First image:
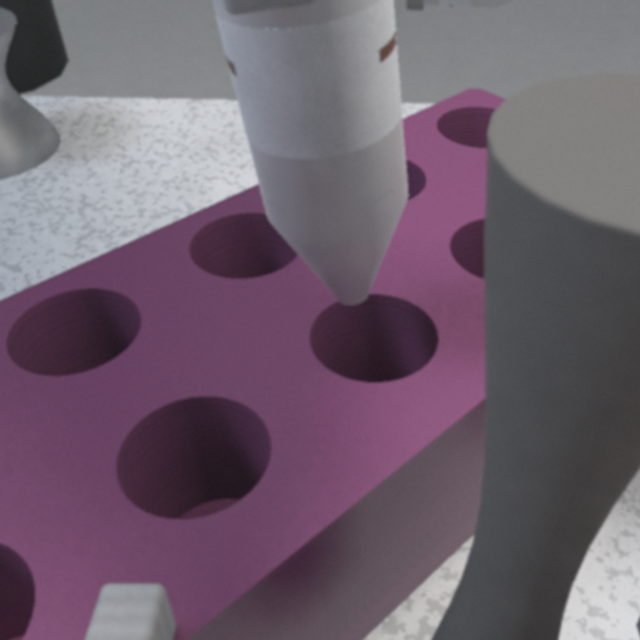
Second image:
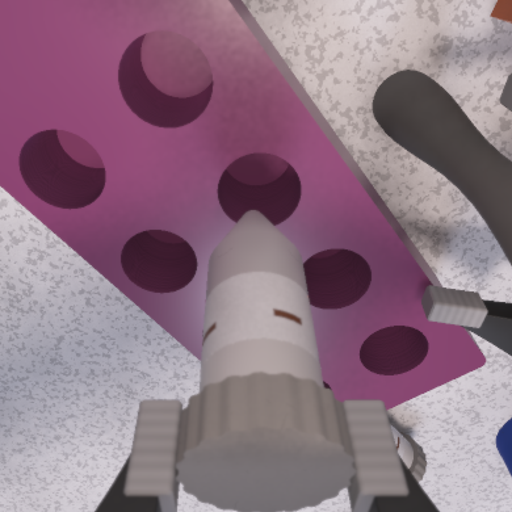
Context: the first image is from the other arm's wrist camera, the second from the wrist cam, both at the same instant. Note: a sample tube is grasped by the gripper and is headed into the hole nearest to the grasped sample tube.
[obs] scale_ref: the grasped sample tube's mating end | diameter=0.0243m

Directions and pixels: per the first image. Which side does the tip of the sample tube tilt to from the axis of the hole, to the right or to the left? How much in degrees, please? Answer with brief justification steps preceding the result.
Tip at [352, 294]
50 mm back along its center line: [308, 30]
If it were straight, that would be at [350, 25]
The difference has a component of 41.3 px to the left
At about 7.06 px/mm, that's 41.3 / 7.06 = 5.8 mm
Its tail end leans asin(5.8 / 50) = 7° that way, so its tip points to the right
=> 7 degrees right
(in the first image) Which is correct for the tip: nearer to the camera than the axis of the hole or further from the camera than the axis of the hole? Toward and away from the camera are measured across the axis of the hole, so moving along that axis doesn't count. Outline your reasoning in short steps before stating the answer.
The first image: tip at [352, 294], hole at [374, 335]
The second image: tip at [252, 218], hole at [259, 192]
Let g be the gap along the axis, d the offset away from the first image's camera, and s the offset to the right in the first image
s ≈ -4.2 mm
In the first image it looks 7.7 mm out along the axis: 0.73 g + 0.69 d + 0.01 s = 7.7
In the second image it looks -2.4 mm across the axis (right is positive): -0.98 d + 0.18 s = -2.4
Solving: g = 9.0 mm, d = 1.7 mm
=> Further
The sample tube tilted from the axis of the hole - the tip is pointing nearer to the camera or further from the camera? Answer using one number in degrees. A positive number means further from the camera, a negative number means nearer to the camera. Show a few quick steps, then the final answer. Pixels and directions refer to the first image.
If it were straight, the sample tube would be seen about 50° from end-on
It's seen about 49° from end-on
Its tail end leans 50 - 49 = 1° nearer to the camera, so its tip points further from the camera
=> 1
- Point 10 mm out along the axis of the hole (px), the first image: [374, 297]
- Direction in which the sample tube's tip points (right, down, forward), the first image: [0.11, 0.70, 0.70]
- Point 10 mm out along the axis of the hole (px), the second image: [260, 207]
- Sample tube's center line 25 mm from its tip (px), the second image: [255, 276]
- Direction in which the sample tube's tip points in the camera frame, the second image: [0.00, -0.61, 0.79]
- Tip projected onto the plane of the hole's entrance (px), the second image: [252, 204]
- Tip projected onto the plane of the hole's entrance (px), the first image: [352, 329]
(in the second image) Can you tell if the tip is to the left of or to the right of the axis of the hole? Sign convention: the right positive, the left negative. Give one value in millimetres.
-2.3
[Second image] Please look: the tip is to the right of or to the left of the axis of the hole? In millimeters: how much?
2.3 mm left
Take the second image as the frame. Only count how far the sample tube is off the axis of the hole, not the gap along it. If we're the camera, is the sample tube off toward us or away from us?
away from us
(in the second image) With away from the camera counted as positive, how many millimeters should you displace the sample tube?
-3.9 mm
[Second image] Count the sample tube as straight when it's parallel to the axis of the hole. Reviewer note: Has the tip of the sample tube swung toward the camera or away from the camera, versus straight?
The tip has swung 7° toward the camera.
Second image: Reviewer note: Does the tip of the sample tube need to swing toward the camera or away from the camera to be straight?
The tip needs to swing 7° away from the camera.
